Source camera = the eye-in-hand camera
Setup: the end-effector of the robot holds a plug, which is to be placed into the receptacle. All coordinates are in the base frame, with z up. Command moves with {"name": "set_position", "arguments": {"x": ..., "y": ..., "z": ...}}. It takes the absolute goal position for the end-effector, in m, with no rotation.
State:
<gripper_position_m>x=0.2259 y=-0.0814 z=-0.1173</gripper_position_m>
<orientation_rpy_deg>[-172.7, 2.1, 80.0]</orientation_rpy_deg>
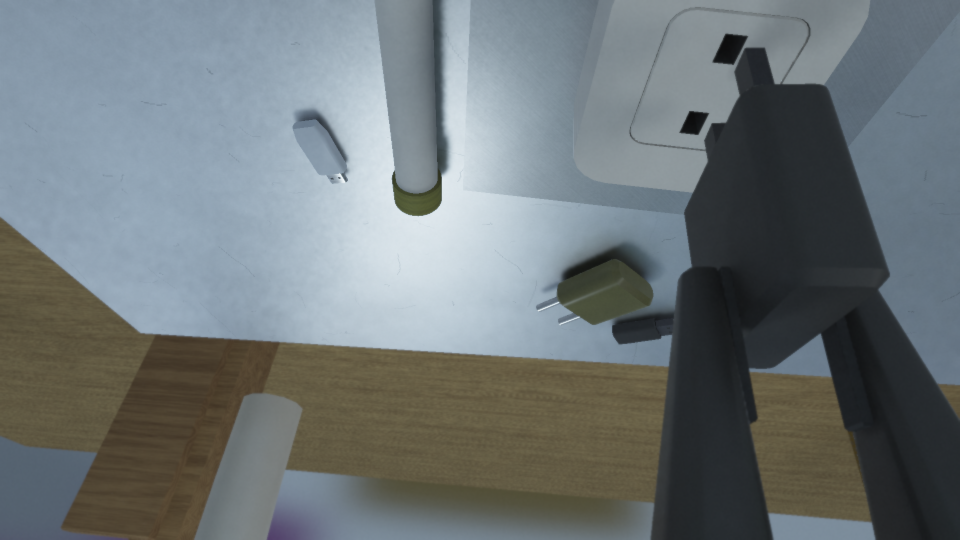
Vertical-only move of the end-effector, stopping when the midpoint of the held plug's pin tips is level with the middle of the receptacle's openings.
{"name": "set_position", "arguments": {"x": 0.2259, "y": -0.0814, "z": -0.1290}}
